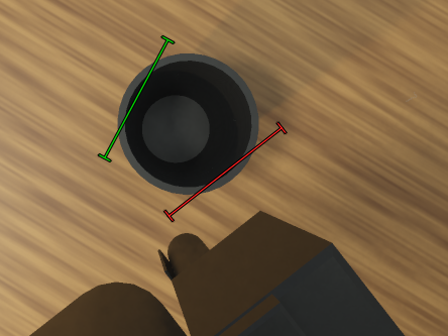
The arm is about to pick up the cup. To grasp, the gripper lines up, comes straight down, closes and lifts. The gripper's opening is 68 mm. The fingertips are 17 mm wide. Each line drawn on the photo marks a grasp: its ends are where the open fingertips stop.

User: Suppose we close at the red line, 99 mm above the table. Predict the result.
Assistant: It slips out as the fingers close.
